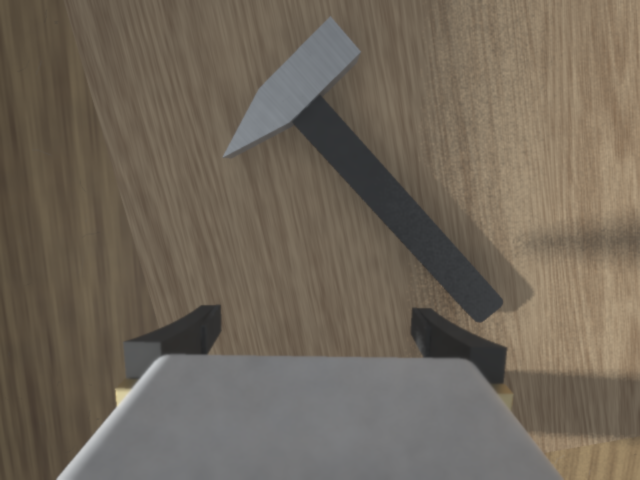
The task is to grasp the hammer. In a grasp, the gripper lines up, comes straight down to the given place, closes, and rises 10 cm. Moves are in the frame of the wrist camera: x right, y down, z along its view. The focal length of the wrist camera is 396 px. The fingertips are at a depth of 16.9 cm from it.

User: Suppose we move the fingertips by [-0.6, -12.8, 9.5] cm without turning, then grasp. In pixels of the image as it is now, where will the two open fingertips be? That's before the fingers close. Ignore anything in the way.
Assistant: [248, 98] and [369, 100]

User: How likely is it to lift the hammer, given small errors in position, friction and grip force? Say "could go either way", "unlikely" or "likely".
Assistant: likely

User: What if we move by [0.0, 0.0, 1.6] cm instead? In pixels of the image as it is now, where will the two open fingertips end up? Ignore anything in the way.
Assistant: [230, 310] and [402, 313]

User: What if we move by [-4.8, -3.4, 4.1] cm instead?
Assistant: [149, 239] and [302, 241]

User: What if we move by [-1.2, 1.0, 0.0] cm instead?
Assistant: [194, 339] and [383, 342]

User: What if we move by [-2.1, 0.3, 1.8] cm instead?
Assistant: [186, 316] and [357, 319]
